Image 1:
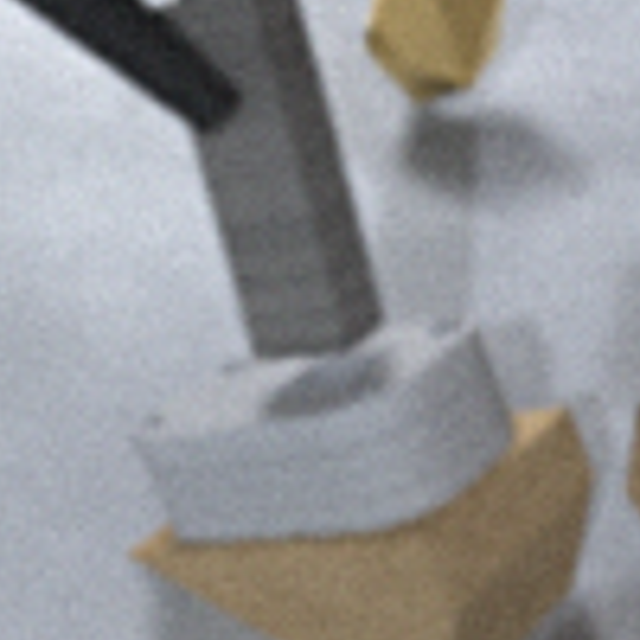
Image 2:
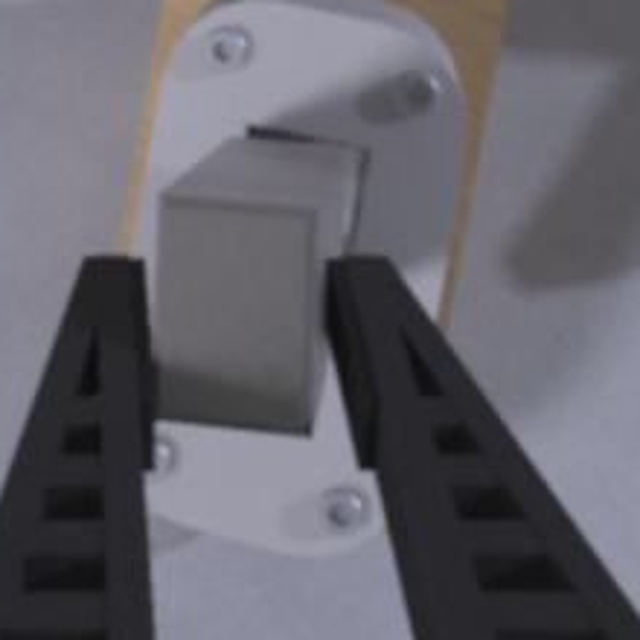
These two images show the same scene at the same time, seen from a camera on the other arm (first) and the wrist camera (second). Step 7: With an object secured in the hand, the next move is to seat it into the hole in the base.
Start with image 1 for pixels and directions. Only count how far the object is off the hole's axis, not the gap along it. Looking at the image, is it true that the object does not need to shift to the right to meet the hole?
Yes
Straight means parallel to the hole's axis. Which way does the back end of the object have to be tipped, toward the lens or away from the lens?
Away from the lens
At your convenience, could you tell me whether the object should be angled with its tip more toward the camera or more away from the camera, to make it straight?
Toward
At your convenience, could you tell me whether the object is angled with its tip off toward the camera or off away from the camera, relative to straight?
Away
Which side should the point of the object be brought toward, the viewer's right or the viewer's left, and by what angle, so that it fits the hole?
The viewer's right, 7°
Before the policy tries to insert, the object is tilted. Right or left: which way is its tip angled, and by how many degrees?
Left, 7 degrees
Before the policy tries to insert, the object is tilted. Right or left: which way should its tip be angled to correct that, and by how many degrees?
Right, 7 degrees
